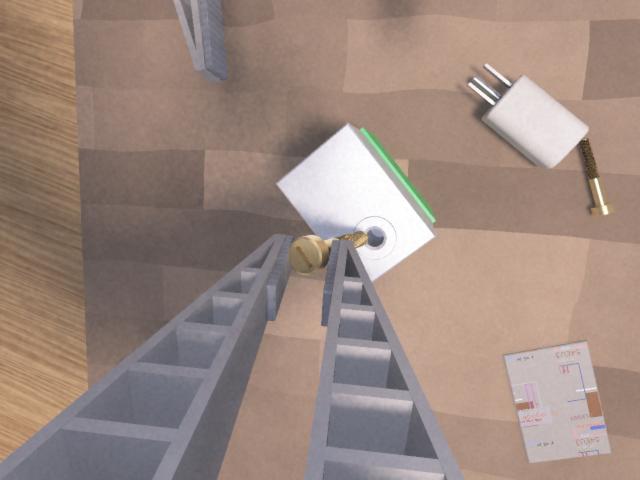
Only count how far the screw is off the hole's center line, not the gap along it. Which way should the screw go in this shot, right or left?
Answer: It should go right.
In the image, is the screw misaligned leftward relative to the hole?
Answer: Yes
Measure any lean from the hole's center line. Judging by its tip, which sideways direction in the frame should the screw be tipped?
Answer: Left
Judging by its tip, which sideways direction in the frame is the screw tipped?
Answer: Right
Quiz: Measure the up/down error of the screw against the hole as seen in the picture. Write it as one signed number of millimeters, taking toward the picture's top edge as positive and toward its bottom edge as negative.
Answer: +0.8 mm
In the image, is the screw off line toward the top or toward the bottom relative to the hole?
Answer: Toward the top
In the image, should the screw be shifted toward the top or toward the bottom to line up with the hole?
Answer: Toward the bottom
